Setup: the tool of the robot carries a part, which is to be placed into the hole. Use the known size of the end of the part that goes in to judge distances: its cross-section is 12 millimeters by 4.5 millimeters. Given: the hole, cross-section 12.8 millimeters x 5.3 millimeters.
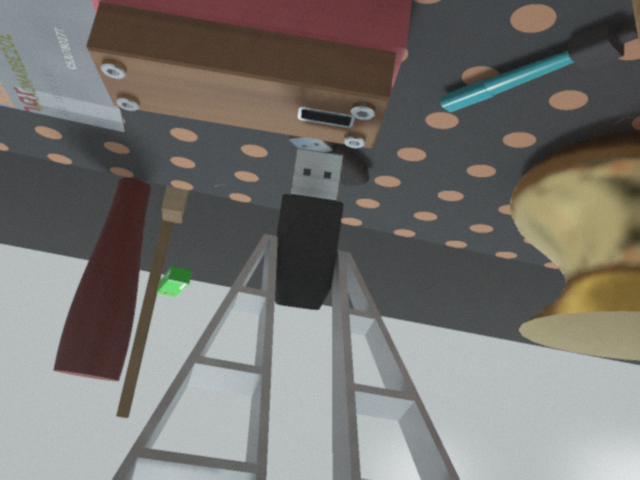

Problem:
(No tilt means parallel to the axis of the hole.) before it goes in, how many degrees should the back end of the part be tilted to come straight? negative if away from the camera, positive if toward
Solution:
+21°
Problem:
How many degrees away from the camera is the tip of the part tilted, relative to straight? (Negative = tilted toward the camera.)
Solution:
-21°
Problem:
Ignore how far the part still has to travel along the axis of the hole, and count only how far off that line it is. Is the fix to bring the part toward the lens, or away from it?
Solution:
Toward the lens, 7.2 mm.
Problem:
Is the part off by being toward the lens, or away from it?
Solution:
Away from the lens, 7.2 mm.
